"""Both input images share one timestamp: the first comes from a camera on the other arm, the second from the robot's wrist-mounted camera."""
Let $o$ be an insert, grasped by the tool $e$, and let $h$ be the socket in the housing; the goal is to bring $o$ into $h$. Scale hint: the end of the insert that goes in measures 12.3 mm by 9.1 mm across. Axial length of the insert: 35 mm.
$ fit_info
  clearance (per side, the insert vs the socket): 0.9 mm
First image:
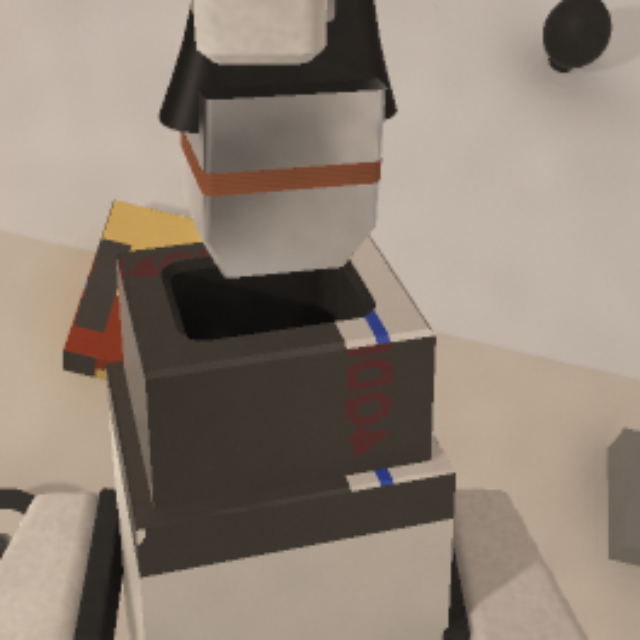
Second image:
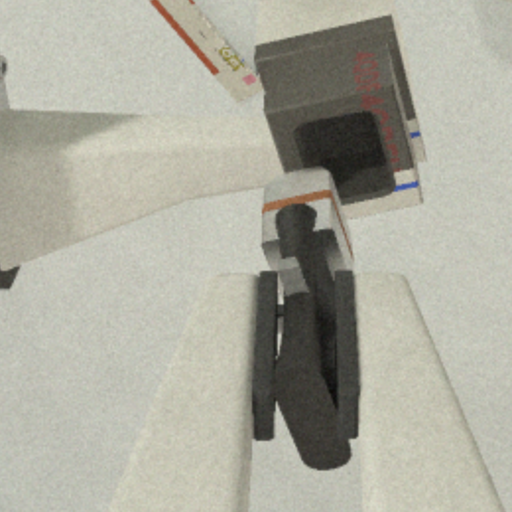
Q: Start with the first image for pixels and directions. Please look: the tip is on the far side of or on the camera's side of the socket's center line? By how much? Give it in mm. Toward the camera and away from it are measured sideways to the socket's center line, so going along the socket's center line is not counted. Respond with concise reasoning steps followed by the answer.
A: The first image: tip at (274, 250), socket at (265, 288)
The second image: tip at (307, 194), socket at (346, 160)
Let g be the gap along the axis, d the offset away from the first image's camera, and s the offset to the right in the first image
s ≈ 0.7 mm
In the first image it looks 2.7 mm out along the axis: 0.86 g + 0.51 d = 2.7
In the second image it looks -5.4 mm across the axis (right is positive): 1.0 d - 0.04 s = -5.4
Solving: g = 6.3 mm, d = -5.4 mm
Answer: camera's side, 5.4 mm
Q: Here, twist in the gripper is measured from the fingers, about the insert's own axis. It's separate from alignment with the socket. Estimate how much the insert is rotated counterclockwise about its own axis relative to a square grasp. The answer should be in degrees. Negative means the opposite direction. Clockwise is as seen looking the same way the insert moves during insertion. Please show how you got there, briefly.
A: Across its tip, its midline runs from (214, 256) to (332, 245)
Square in the fingers, that would run from (213, 248) to (335, 252)
So it's rolled about 15° counterclockwise
Answer: +15
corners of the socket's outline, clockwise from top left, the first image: (166, 266), (332, 244), (372, 311), (188, 338)
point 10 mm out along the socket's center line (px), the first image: (263, 172)
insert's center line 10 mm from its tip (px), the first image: (279, 122)
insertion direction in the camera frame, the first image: [0.01, 0.93, 0.37]
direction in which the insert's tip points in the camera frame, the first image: [-0.04, 0.93, 0.36]
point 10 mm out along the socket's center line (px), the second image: (348, 206)
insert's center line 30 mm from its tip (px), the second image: (311, 383)
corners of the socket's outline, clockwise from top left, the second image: (296, 128), (372, 111), (393, 190), (321, 206)
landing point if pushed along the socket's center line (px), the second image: (307, 165)
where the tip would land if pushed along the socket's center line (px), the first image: (275, 325)
